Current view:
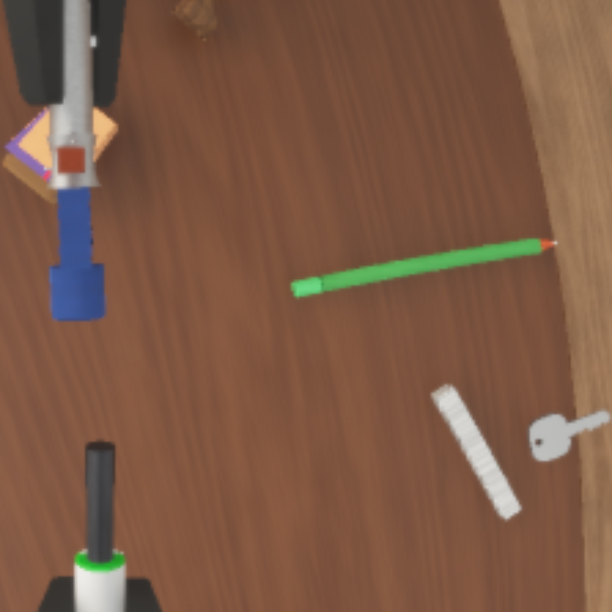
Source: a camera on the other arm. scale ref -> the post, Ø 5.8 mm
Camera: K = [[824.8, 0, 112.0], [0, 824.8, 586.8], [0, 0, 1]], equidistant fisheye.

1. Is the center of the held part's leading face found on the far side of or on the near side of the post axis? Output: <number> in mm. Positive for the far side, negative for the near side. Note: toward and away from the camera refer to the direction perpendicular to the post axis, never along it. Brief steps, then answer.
Leading end at (78, 317), post at (100, 446)
Gap along the axis ≈ 26.4 mm
Pushed straight on, it lands at (79, 448)
Its miss has a component of 2.1 px to the near side
Scale that way ≈ 1.86 px/mm
Offset = 2.1 / 1.86 = 1.1 mm
Answer: -1.1
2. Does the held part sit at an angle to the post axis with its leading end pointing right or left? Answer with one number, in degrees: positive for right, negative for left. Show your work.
Leading end at (78, 317)
50 mm back along its center line: (68, 48)
If it were straight, that would be at (78, 46)
The difference has a component of 9.9 px left
At about 5.8 px/mm, that's 9.9 / 5.8 = 1.7 mm
Its rear end leans asin(1.7 / 50) = 2° that way, so its leading end points right
Answer: 2
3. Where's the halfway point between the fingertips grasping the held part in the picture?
(70, 105)
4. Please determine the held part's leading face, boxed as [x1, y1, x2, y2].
[51, 312, 105, 321]
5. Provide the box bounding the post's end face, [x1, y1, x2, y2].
[85, 440, 114, 451]
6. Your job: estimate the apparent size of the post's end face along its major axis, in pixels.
29 px
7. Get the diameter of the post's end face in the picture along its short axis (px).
11 px
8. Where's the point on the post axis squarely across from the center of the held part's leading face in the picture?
(100, 315)
